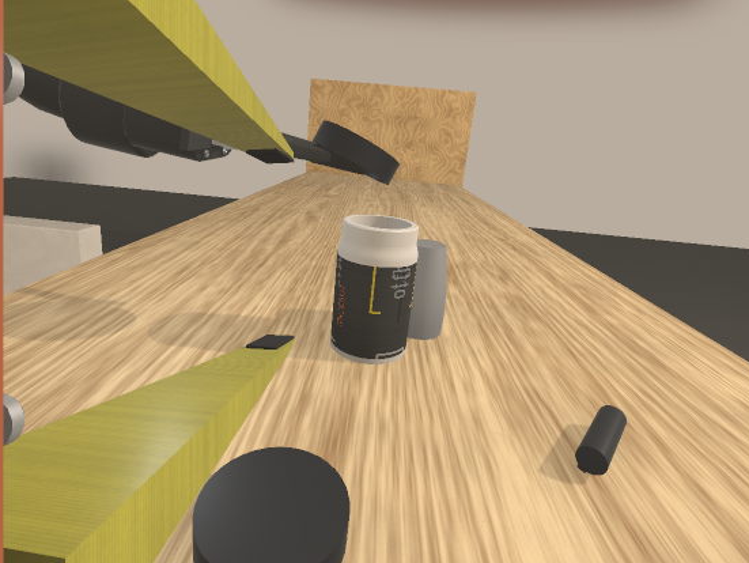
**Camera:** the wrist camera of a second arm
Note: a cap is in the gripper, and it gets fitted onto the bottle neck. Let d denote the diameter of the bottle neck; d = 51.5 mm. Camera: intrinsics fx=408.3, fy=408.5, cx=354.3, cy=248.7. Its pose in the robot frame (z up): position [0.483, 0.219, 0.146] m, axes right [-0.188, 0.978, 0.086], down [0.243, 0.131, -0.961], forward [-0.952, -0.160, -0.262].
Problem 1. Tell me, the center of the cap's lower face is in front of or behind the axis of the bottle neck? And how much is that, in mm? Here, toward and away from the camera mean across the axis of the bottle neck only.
Unclear from this view: somewhere between 20.0 mm in front and 1.0 mm in front. I'd look again from closer, or from another side.
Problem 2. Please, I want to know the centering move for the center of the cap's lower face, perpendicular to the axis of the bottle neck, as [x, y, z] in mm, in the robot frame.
[-9.4, 22.2, 0.0]
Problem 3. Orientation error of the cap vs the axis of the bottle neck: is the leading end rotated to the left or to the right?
left
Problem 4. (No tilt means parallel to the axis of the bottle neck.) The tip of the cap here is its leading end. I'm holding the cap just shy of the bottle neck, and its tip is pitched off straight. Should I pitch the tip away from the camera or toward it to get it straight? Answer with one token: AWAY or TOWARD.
AWAY
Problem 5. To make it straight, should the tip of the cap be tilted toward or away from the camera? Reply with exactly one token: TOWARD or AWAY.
AWAY
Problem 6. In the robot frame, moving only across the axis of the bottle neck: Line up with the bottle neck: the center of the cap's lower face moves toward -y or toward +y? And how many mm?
+y, 22.2 mm
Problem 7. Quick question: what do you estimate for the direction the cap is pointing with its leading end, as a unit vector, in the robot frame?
[0.20, -0.38, -0.90]
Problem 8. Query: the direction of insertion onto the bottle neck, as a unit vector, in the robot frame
[0.00, 0.00, -1.00]
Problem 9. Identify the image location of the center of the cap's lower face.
(350,163)
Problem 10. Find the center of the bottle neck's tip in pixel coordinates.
(380,221)
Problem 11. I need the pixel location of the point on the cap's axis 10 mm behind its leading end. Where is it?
(358,149)
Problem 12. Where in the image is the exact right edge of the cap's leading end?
(388,184)
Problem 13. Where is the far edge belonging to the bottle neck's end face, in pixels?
(380,215)
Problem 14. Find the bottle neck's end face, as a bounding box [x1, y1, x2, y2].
[344, 214, 417, 230]
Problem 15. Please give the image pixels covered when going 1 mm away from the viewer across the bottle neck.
0.3
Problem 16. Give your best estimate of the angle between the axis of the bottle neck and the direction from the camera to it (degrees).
79 deg
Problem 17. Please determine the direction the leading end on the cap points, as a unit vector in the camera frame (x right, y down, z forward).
[-0.48, 0.87, 0.10]
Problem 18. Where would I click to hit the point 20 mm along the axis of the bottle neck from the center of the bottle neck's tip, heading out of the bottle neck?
(383,192)
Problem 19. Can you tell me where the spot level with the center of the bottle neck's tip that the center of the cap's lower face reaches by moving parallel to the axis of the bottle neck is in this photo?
(346,220)
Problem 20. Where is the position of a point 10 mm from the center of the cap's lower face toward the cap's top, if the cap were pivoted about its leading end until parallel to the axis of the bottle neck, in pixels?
(352,147)
